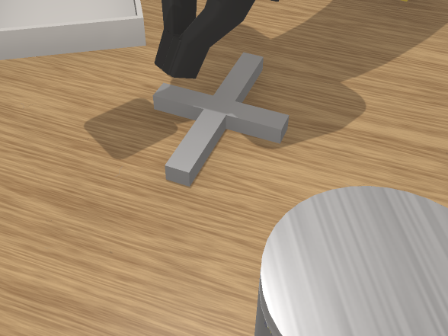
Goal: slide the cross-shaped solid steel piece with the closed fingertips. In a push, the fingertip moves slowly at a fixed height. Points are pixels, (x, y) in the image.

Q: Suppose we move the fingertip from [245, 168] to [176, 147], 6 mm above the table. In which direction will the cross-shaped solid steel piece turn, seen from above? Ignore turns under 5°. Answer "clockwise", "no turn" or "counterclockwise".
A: clockwise
